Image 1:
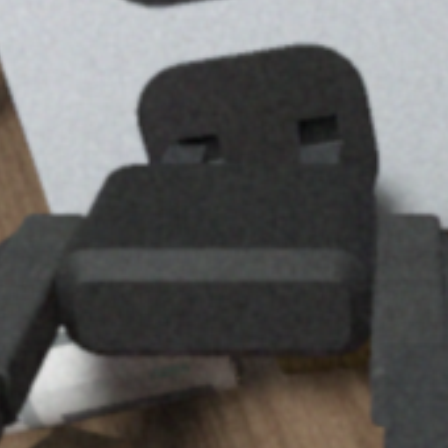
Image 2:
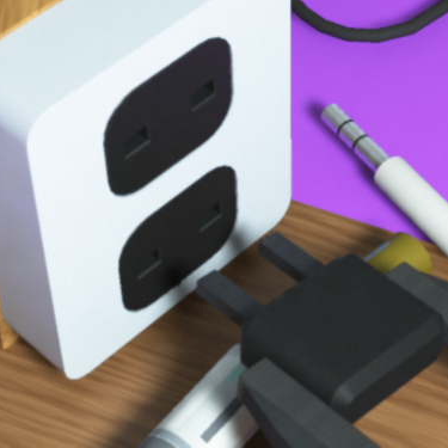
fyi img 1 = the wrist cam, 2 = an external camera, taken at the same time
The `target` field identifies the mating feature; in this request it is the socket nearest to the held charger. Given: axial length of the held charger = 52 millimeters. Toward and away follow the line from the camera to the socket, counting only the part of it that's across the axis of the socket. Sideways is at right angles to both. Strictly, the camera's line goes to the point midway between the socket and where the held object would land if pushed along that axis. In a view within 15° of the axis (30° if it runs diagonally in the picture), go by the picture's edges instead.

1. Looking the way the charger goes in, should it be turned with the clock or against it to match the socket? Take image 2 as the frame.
Against it
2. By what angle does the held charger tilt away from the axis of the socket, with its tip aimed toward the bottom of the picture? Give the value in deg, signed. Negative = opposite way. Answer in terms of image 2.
0
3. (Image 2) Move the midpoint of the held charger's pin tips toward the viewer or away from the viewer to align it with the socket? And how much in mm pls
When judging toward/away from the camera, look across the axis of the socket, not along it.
away, 2.8 mm
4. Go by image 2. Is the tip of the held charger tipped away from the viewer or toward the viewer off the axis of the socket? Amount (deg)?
0°
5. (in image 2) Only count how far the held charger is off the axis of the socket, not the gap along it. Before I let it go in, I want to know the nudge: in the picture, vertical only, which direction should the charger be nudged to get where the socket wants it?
Down
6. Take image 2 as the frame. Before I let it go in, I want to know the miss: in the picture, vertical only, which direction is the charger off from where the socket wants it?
Up
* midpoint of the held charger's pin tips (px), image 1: [255, 155]
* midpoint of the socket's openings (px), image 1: [259, 141]
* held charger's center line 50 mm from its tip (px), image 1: [214, 308]
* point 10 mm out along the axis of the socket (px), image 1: [253, 163]
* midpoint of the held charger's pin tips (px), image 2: [235, 260]
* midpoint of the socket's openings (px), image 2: [180, 239]
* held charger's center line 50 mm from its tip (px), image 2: [389, 374]
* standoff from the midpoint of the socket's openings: 17.9 mm
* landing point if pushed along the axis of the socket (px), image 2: [185, 223]
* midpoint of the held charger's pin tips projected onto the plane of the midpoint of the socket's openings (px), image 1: [265, 116]
